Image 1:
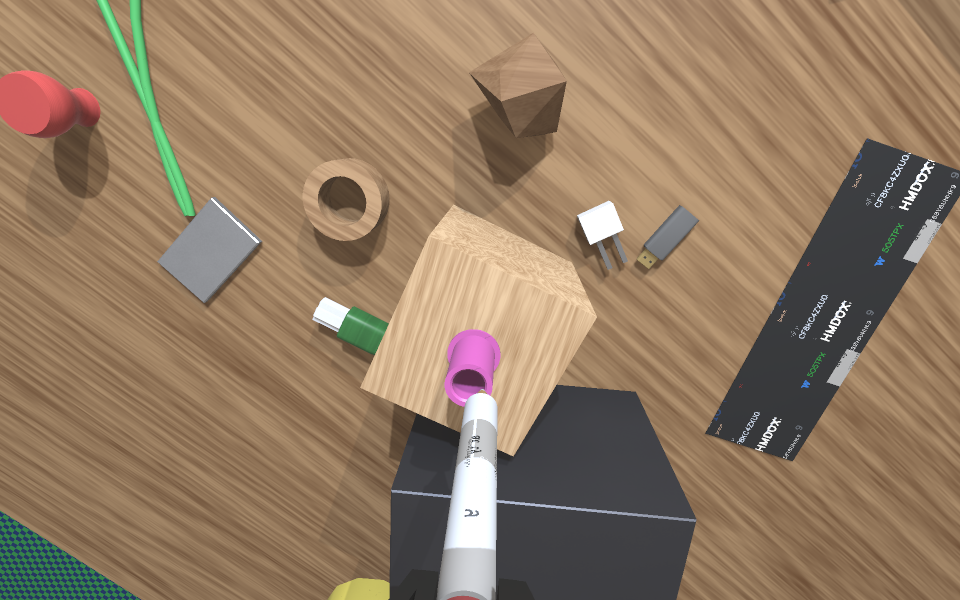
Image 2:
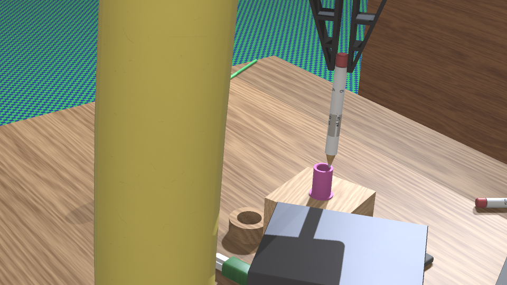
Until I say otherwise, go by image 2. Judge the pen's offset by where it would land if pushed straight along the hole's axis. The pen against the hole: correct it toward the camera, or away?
away
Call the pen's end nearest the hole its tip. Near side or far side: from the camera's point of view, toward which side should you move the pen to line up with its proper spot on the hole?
Far side
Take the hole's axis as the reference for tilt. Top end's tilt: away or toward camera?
away
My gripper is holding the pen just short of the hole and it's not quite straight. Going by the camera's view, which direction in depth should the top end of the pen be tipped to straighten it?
Toward the camera
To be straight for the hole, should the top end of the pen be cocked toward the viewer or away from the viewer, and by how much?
Toward the viewer, 4°
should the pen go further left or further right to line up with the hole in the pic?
further left
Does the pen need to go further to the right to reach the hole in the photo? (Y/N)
N
